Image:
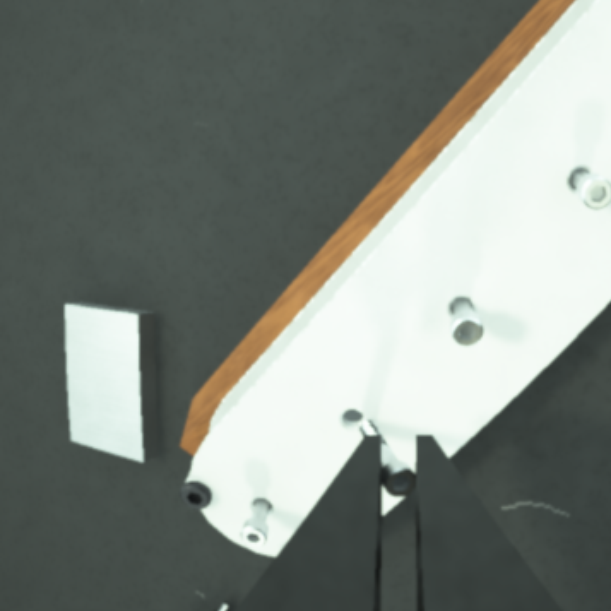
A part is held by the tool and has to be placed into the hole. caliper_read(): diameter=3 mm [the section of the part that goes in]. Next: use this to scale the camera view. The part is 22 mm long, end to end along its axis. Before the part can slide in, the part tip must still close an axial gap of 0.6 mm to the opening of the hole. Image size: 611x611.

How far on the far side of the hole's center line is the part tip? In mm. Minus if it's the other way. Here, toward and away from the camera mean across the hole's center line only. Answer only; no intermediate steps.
0.9
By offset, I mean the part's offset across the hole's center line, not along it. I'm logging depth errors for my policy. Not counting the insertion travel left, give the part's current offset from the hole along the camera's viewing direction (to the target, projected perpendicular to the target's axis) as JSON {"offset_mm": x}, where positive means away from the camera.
{"offset_mm": 0.9}
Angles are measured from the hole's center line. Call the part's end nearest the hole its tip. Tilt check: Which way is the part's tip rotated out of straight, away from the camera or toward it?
The tip is rotated 13.6° away from the camera.
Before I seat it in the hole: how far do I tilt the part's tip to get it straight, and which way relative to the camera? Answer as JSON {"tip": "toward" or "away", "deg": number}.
{"tip": "toward", "deg": 13.6}
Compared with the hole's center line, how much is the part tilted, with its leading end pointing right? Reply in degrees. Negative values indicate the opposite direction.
-13.1
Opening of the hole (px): [352, 419]
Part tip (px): [367, 427]
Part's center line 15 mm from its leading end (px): [388, 462]
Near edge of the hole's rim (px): [353, 410]
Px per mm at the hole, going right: 6.0
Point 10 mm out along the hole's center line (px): [348, 453]
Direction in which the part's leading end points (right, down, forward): [-0.25, -0.02, 0.97]
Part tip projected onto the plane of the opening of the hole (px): [367, 425]
